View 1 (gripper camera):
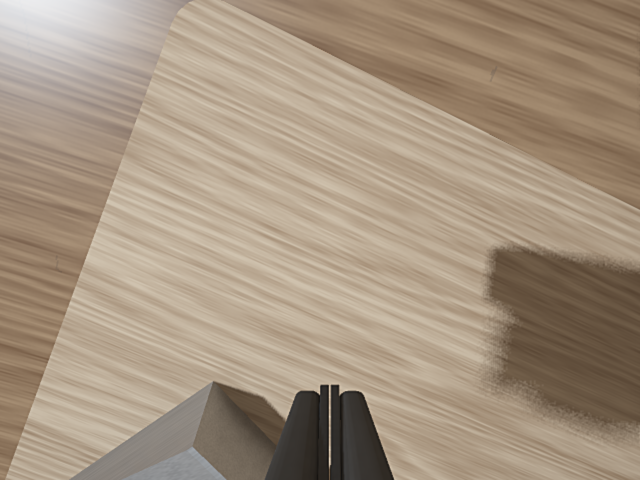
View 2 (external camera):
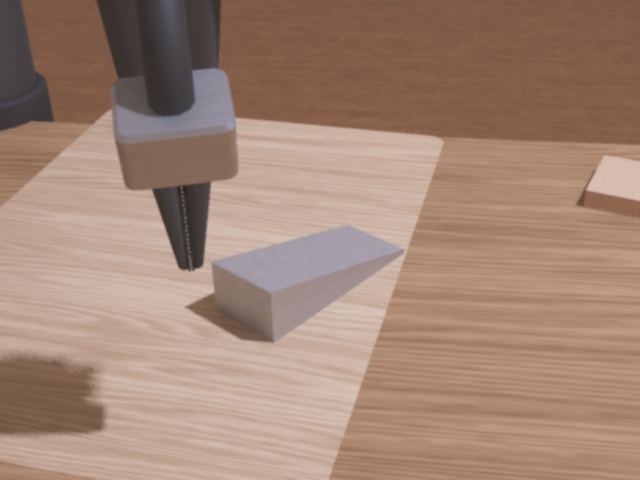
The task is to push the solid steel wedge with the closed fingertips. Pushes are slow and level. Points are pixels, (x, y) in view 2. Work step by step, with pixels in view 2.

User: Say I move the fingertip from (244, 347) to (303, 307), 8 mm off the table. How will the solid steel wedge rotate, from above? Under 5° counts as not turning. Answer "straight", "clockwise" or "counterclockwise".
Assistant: Center of mass: (295, 276)
Looking along the push, its line passes 20 mm right of the center of mass.
Pushing on the right turns it counterclockwise.
Answer: counterclockwise
